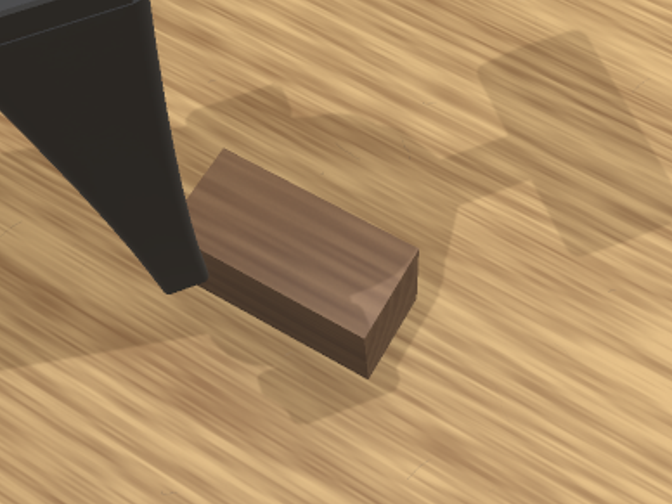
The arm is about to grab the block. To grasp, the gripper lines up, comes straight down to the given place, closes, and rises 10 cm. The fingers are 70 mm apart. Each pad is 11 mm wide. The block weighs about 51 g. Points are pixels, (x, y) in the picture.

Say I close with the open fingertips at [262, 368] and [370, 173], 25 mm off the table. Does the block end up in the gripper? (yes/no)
yes
